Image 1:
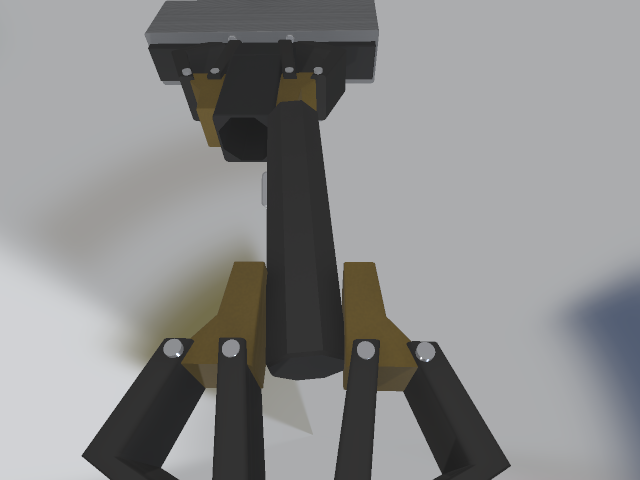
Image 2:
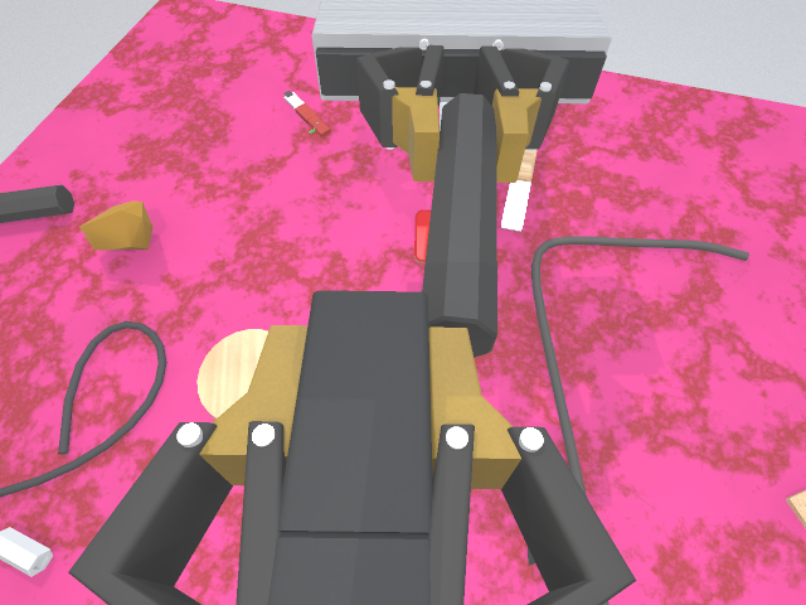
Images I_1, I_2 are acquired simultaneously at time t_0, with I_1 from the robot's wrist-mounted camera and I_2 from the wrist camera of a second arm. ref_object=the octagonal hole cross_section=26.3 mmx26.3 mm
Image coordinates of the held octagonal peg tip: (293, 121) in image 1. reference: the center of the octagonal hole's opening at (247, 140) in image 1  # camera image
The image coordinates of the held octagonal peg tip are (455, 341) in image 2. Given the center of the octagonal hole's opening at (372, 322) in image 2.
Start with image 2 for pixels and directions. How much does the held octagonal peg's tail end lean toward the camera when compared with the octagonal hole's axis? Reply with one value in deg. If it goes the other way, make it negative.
0.2
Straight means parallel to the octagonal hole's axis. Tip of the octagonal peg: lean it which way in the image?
Right
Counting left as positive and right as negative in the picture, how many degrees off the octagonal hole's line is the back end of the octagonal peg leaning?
-5.8°
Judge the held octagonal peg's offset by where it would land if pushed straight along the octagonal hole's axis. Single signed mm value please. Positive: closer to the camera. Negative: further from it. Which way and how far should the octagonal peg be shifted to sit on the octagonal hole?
12.3
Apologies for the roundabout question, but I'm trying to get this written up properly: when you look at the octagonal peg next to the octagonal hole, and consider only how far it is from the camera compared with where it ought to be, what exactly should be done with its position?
Move it closer to the camera
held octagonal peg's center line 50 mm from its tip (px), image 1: (298, 201)
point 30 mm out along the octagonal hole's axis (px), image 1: (238, 183)
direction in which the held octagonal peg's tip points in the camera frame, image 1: [-0.08, -0.81, 0.59]
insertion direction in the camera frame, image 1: [0.02, -0.81, 0.59]
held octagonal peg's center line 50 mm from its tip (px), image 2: (462, 221)
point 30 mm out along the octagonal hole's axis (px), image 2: (377, 241)
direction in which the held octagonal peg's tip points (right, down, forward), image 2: [-0.11, 0.81, -0.58]
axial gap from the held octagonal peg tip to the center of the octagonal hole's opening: 1.2 mm
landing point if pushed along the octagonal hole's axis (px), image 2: (455, 345)
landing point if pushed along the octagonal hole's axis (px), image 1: (293, 120)
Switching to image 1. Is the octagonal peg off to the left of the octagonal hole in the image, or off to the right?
It's off to the right.
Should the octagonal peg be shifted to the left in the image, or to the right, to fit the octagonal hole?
It should be shifted to the left.
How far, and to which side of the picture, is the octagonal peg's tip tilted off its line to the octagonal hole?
5.7° to the left
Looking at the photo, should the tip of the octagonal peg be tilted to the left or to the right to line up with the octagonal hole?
To the right.
